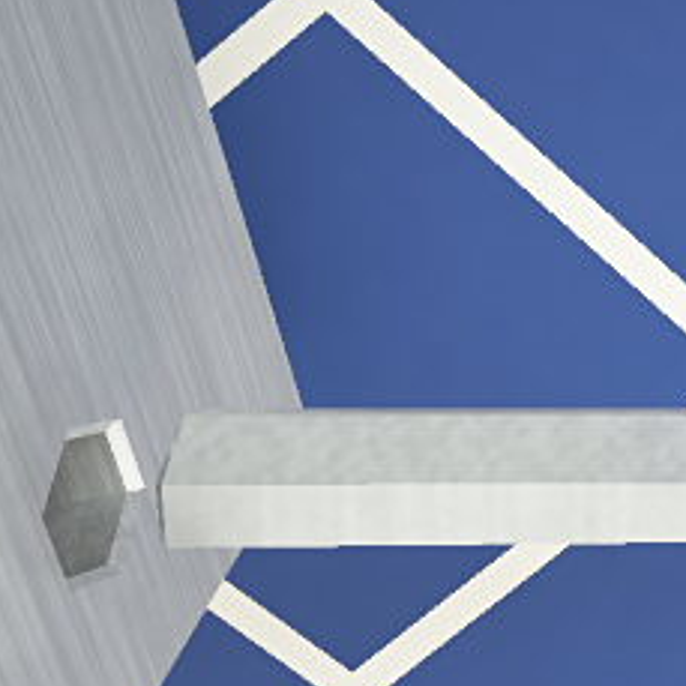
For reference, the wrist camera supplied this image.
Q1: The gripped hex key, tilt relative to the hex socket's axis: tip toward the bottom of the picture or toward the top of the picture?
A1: Up
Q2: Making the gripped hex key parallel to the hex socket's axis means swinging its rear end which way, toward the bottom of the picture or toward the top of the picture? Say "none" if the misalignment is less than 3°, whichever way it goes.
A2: Up
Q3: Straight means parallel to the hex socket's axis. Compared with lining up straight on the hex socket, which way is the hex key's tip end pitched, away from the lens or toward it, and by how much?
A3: Toward the lens, 7°
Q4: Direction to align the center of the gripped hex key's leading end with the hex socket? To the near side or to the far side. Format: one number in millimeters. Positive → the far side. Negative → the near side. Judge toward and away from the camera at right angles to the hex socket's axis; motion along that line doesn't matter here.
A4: 0.2
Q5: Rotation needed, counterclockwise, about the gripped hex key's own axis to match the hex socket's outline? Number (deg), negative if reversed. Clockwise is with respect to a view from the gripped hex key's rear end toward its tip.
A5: 1
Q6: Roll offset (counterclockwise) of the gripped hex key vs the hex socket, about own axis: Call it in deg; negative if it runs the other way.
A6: -1
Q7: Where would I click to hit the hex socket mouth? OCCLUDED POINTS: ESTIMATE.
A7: x=96, y=501
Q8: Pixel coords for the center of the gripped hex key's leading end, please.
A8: x=182, y=475
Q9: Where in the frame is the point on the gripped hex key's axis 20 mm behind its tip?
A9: x=561, y=474
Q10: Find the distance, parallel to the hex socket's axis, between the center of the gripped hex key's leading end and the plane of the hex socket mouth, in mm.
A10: 4.6 mm
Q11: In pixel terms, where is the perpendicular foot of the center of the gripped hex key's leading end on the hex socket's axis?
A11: x=183, y=488
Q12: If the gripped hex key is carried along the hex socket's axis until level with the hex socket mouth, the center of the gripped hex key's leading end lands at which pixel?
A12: x=94, y=489
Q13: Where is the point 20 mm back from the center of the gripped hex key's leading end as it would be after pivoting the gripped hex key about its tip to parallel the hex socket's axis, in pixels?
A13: x=553, y=418
